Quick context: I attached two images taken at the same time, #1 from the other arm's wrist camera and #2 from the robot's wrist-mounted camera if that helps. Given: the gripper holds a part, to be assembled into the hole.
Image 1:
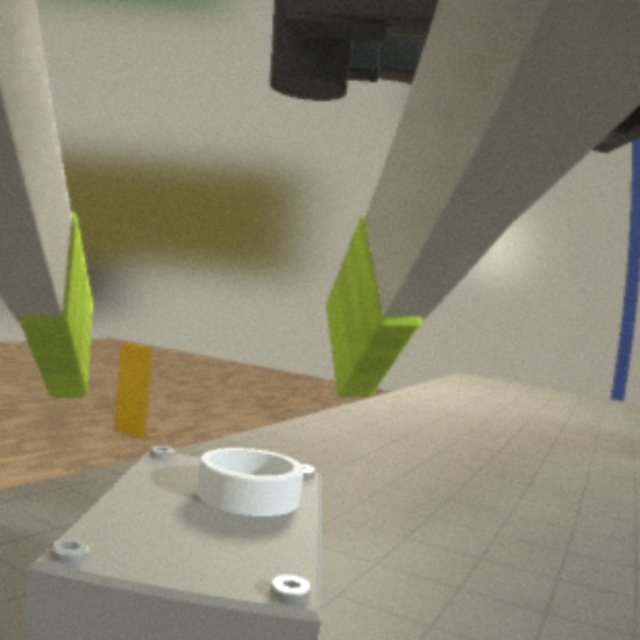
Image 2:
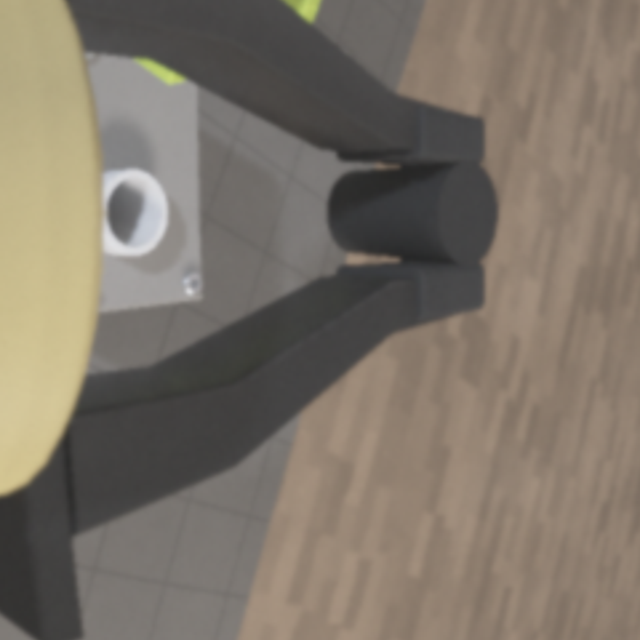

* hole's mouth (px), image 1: (252, 462)
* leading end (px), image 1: (307, 89)
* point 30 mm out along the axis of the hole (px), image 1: (267, 330)
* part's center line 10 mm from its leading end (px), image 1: (311, 48)
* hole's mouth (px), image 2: (134, 212)
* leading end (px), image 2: (355, 212)
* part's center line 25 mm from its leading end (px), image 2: (454, 213)
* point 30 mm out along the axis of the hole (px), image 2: (202, 212)
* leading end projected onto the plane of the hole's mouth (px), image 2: (121, 212)
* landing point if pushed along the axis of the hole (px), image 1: (272, 465)

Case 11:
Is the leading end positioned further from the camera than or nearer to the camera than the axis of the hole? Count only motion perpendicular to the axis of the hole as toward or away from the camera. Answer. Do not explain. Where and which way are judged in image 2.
nearer

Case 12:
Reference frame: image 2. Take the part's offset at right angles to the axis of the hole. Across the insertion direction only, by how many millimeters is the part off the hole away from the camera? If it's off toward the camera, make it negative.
-4.6 mm

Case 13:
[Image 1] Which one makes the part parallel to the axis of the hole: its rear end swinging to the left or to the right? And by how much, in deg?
left, 2°

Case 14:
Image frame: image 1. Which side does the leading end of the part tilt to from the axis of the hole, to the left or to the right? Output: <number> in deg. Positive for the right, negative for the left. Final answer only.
-2
